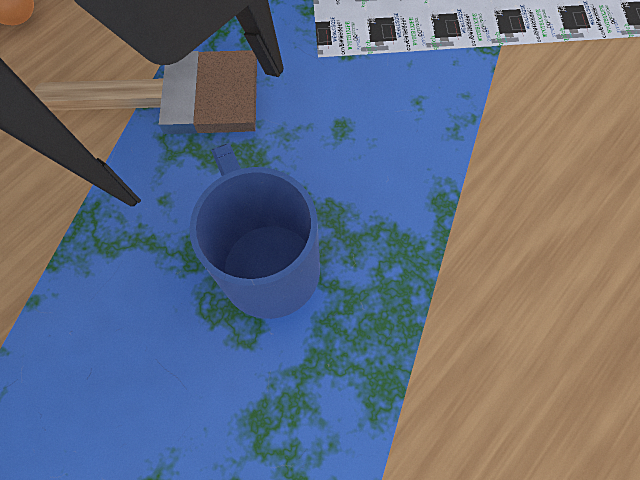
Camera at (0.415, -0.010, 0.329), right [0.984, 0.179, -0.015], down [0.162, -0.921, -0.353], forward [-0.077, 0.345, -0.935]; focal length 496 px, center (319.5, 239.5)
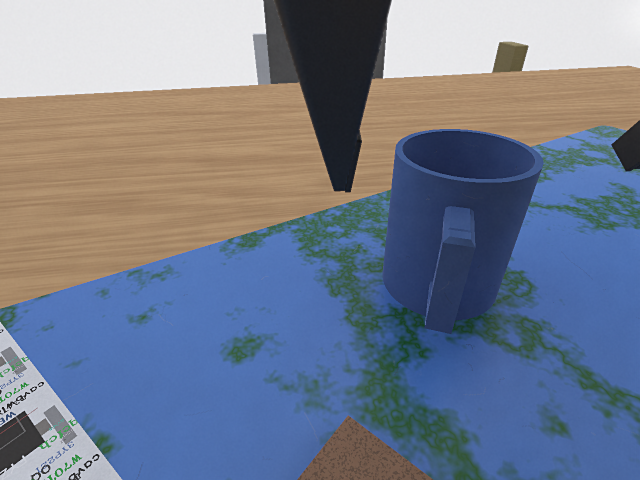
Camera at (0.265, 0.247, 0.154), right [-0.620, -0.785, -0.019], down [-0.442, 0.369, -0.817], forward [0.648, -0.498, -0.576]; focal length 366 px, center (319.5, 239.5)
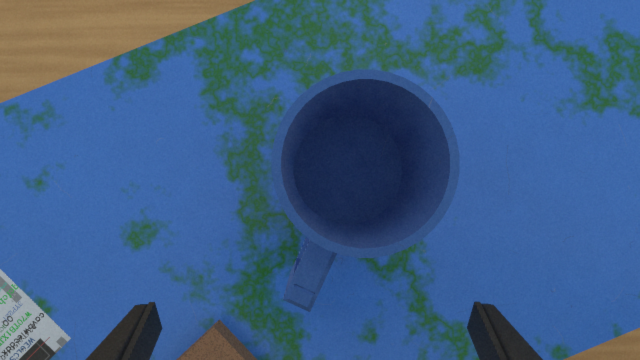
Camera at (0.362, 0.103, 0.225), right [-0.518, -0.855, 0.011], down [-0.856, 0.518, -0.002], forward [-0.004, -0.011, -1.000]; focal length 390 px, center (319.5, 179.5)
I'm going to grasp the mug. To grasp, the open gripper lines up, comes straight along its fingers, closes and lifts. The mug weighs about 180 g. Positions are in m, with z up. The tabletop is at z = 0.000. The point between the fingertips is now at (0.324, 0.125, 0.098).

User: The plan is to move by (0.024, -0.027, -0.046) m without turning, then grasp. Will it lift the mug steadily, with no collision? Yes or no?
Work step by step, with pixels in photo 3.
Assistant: Open fingertips: (224, 201) and (452, 201)
Their height above the table: 0.052 m
Way in: clear.
The fingers overlap it by 0.037 m from their tips.
Width at the pads: 0.063 m
Once gripped, the pads press on it about 20° from head-on.
Weight: about 180 g
Center of mass: (347, 179)
The pads can hold that.
Answer: Yes

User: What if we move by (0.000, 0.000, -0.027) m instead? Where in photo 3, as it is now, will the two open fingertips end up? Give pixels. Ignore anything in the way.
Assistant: (186, 291) and (442, 290)

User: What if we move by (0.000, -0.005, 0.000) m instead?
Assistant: (172, 305) and (482, 305)

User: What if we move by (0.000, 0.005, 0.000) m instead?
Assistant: (145, 323) and (456, 322)

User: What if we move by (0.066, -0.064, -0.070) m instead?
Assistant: (256, 89) and (455, 90)
